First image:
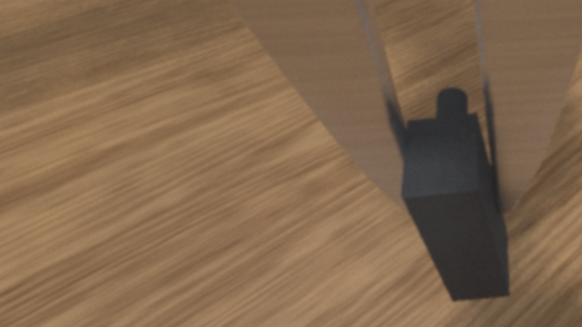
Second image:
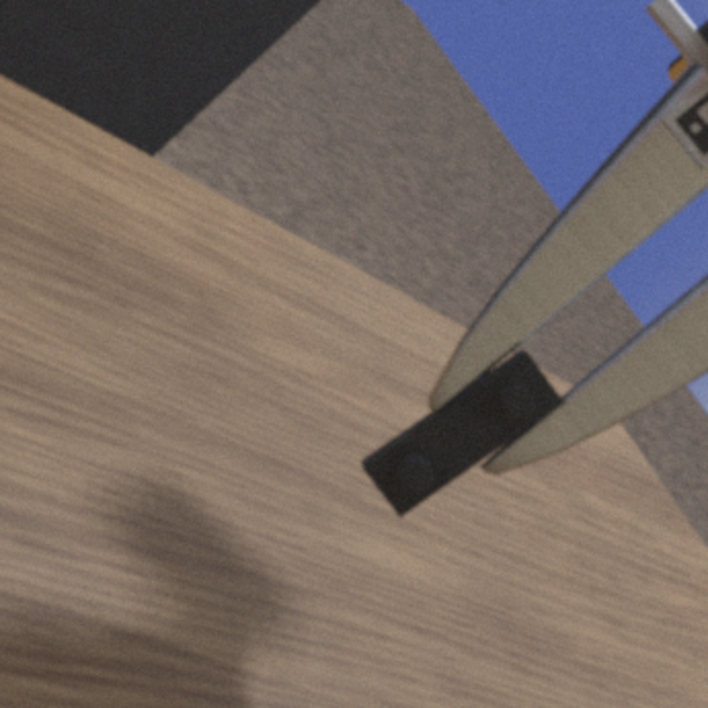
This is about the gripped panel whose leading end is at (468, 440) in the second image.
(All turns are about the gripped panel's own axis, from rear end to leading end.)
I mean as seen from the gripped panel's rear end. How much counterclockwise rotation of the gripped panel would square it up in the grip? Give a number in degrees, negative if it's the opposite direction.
-5

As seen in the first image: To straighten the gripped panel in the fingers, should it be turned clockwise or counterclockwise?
Clockwise
